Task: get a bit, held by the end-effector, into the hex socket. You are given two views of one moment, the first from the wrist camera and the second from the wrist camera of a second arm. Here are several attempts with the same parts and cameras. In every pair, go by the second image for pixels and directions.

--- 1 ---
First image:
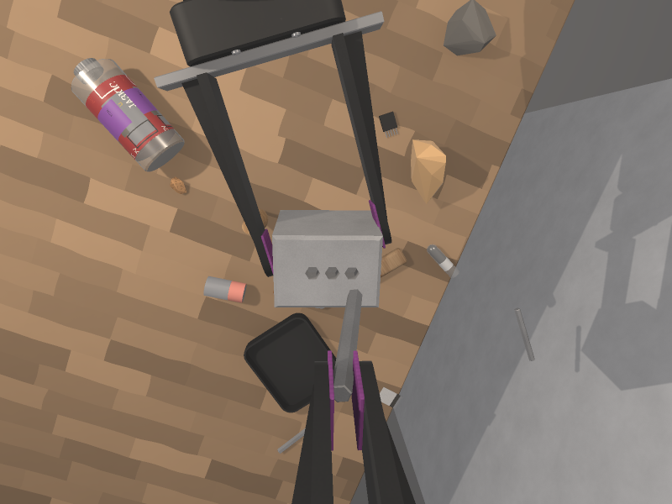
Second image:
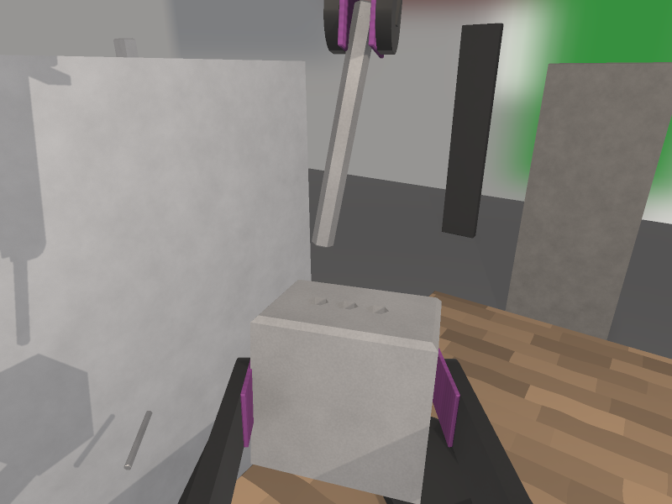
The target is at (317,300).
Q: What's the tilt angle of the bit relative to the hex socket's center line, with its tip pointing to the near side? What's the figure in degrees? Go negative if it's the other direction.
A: -2
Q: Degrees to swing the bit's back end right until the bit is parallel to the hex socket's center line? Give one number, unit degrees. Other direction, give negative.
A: -8
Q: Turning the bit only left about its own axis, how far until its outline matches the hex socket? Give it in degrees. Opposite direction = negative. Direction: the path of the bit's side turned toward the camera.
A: +11
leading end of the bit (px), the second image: (322,244)
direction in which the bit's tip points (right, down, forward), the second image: [-0.19, 0.94, 0.28]
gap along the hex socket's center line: 21.2 mm

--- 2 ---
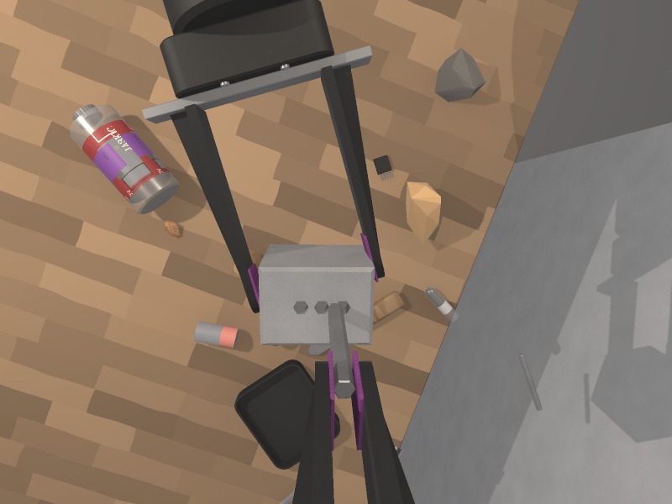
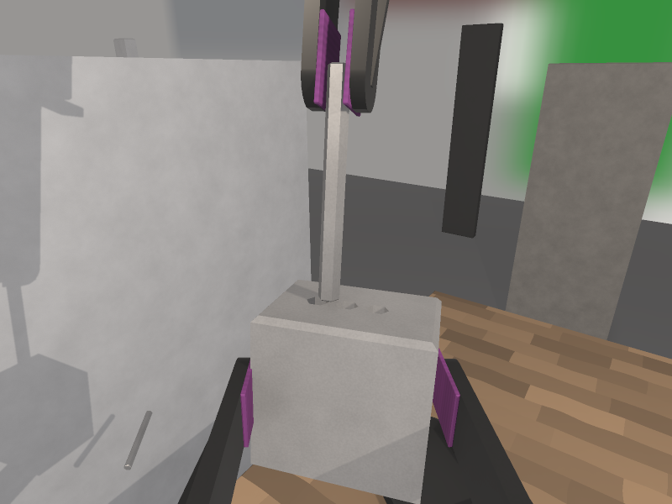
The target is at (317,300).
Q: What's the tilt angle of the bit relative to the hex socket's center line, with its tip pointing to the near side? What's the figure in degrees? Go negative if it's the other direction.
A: 0
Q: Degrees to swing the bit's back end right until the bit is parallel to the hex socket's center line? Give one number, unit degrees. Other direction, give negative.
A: 0
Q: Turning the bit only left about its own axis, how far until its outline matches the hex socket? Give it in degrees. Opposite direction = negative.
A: 0
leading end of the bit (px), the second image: (328,298)
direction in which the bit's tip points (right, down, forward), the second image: [-0.05, 0.96, 0.26]
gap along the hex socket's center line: 1.5 mm

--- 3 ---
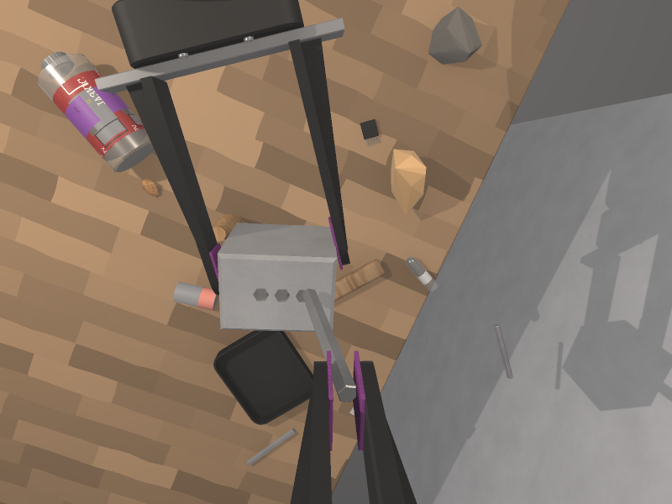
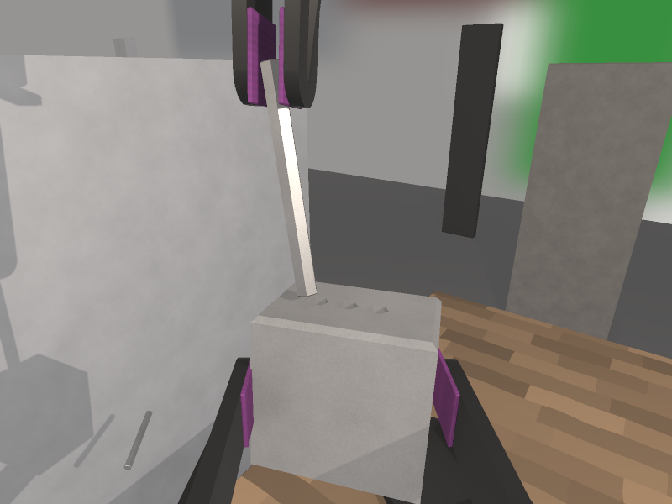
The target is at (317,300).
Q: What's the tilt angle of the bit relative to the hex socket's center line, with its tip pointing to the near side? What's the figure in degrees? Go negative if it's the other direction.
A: +4
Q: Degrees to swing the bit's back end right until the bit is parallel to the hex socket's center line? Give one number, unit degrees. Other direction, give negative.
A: +10
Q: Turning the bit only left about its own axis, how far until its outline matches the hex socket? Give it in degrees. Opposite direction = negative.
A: -13
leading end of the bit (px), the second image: (307,294)
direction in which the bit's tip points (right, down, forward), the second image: [0.13, 0.97, 0.20]
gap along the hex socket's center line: 3.3 mm

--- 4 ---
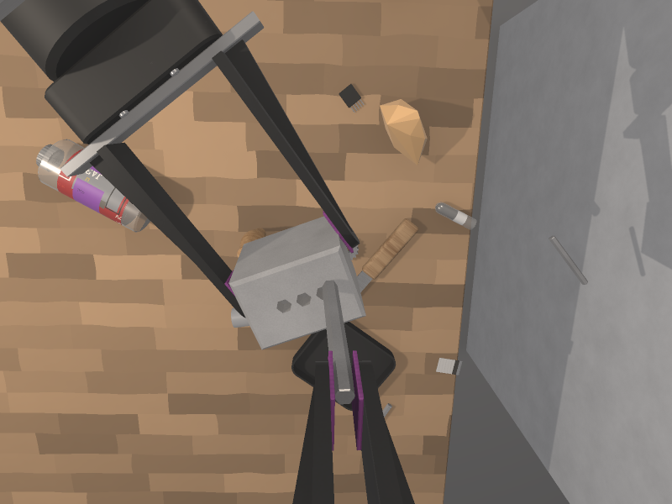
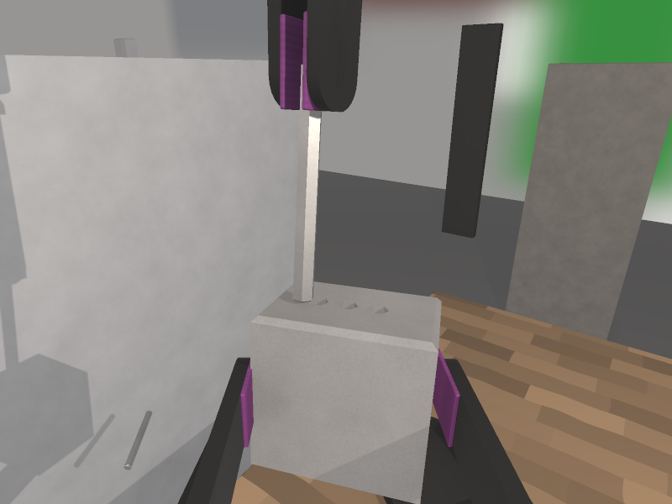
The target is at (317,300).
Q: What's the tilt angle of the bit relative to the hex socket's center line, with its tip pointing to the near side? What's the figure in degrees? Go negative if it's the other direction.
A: +3
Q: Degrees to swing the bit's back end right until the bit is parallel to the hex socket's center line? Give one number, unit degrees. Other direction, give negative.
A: -1
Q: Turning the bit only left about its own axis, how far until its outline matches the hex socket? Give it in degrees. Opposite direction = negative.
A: -18
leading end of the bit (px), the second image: (303,299)
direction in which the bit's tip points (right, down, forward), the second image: [-0.06, 0.98, 0.21]
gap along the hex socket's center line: 1.3 mm
